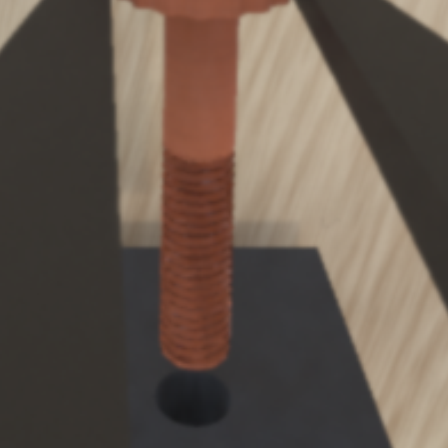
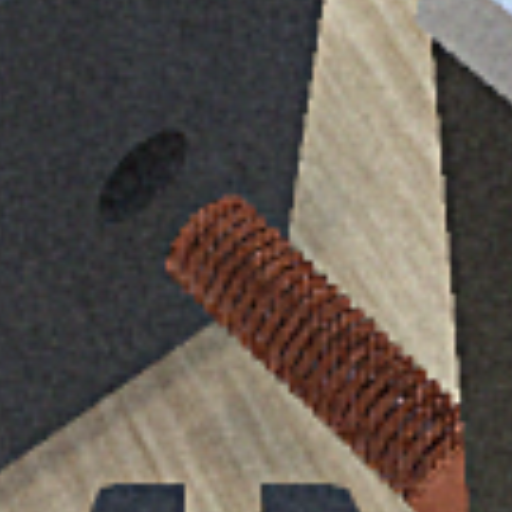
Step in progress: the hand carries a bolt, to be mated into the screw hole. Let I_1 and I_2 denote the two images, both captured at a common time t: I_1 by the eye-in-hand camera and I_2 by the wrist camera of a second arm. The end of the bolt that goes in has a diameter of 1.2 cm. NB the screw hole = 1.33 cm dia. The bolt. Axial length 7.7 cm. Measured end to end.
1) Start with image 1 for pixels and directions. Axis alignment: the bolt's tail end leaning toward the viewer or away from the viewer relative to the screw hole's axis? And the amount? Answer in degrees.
0.0°

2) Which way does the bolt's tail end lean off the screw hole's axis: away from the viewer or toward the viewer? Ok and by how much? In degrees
0.0°

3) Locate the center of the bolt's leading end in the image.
(194, 346)

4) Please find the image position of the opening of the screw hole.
(192, 397)

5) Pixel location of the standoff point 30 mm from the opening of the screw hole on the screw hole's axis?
(197, 246)

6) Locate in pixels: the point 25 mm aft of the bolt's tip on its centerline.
(197, 218)

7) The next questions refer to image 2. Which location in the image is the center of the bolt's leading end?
(203, 234)

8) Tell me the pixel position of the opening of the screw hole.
(143, 176)

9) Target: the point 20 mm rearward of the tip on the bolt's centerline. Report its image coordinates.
(328, 353)

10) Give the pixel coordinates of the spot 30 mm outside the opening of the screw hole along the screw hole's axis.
(324, 351)

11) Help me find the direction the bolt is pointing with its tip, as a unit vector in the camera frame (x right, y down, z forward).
[-0.65, -0.65, 0.41]

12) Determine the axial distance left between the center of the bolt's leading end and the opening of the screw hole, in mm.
10

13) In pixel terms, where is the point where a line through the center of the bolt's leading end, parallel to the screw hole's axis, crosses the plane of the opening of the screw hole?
(143, 176)

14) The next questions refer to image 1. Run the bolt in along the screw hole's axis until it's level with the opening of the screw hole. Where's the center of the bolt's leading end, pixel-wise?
(192, 397)
